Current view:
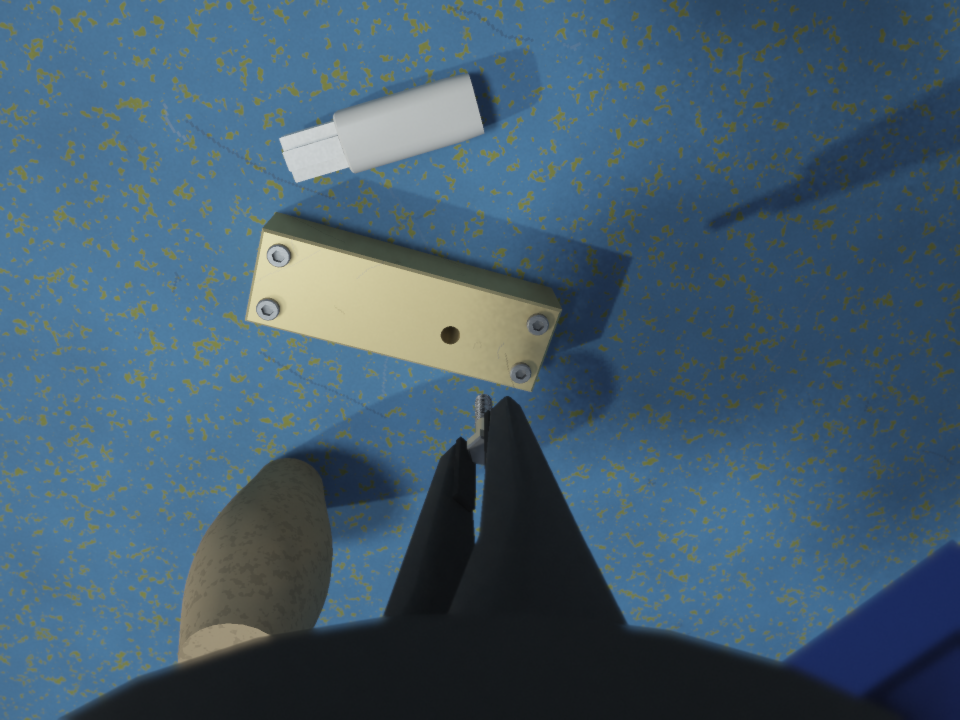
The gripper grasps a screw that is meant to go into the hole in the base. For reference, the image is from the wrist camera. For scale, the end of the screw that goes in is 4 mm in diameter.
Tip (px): x=483, y=401
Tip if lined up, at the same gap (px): x=454, y=394

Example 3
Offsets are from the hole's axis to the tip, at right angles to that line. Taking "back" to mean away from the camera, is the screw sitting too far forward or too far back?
too far back

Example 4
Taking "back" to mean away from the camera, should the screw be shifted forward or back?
forward

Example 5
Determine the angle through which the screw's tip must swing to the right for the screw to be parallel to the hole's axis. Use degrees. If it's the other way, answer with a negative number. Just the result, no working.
-3
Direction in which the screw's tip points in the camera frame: [0.00, -0.35, 0.94]
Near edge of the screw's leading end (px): x=482, y=393
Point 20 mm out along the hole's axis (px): x=452, y=365
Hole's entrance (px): x=450, y=335
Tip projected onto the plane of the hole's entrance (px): x=474, y=341

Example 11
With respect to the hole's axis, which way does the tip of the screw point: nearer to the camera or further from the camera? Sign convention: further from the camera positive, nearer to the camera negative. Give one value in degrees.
4
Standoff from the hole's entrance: 36.0 mm
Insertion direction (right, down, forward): [-0.06, -0.40, 0.91]
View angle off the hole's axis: 22 degrees
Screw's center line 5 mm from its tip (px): x=483, y=410
